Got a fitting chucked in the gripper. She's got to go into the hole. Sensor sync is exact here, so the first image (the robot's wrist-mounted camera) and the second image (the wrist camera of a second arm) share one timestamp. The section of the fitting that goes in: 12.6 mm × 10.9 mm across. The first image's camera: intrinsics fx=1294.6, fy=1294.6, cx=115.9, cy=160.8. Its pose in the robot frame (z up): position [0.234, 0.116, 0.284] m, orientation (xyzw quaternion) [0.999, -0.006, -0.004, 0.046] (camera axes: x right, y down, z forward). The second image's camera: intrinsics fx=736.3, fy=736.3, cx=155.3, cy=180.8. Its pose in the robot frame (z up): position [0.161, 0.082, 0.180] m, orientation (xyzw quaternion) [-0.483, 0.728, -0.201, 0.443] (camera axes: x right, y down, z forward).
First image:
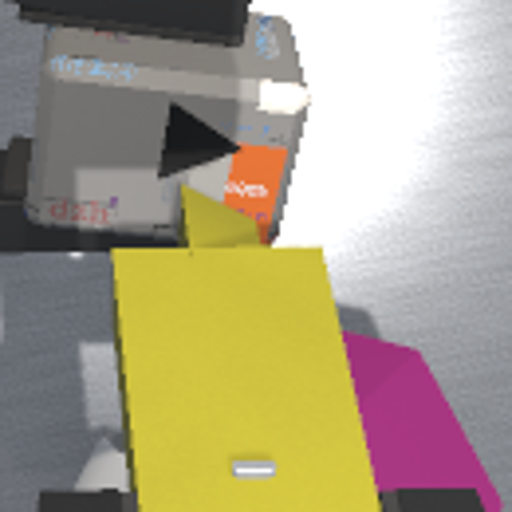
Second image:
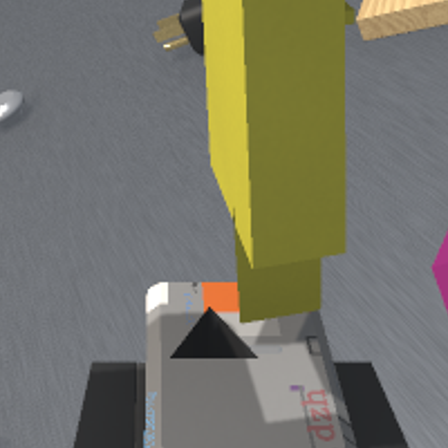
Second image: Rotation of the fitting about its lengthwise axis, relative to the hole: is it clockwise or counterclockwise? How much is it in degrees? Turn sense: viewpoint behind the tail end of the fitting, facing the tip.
8 degrees counterclockwise
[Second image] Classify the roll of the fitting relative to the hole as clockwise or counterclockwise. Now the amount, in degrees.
8 degrees counterclockwise
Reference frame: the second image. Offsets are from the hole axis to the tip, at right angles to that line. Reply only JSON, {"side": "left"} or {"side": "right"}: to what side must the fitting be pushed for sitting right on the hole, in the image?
{"side": "left"}
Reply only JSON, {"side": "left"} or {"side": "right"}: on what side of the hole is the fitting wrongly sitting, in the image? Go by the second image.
{"side": "right"}
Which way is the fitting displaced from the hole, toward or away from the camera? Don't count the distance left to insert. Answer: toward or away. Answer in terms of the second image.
away
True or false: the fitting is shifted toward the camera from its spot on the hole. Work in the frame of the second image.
False
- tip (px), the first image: [204, 220]
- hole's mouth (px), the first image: [190, 143]
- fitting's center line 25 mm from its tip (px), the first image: [220, 314]
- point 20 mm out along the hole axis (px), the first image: [198, 223]
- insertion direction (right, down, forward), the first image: [0.00, -0.53, 0.84]
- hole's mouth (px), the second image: [212, 339]
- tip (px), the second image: [274, 302]
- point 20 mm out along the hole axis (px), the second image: [218, 236]
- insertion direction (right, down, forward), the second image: [0.00, 0.85, 0.53]
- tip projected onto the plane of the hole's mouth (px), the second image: [271, 324]
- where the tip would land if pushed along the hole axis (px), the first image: [203, 201]
